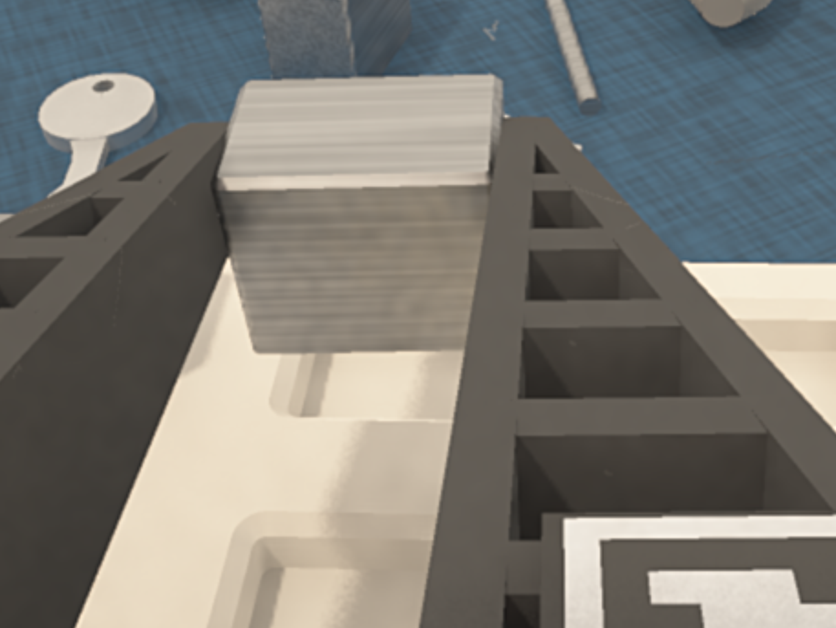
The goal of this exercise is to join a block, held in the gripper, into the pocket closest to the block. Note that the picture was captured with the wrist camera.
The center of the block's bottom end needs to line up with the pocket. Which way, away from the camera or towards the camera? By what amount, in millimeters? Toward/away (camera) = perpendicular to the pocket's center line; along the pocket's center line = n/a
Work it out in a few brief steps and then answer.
Lower end at (389, 298), pocket at (404, 353)
Gap along the axis ≈ 21.7 mm
Pushed straight in, it lands at (406, 426)
Its miss has a component of 72.5 px towards the camera
Scale that way ≈ 5.98 px/mm
Offset = 72.5 / 5.98 = 12.1 mm
Answer: 12.1 mm away
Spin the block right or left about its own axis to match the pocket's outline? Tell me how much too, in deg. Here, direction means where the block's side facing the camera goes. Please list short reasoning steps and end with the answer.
Across its lower end, its midline runs from (274, 301) to (504, 296)
Matched to the pocket, that would run from (274, 298) to (504, 299)
So it's rolled about 2° right
Answer: 2° left
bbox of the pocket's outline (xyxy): [283, 302, 517, 410]
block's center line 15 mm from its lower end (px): (372, 195)
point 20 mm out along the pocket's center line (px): (389, 237)
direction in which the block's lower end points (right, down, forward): [0.04, 0.77, 0.63]
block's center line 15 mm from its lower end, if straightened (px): (374, 194)
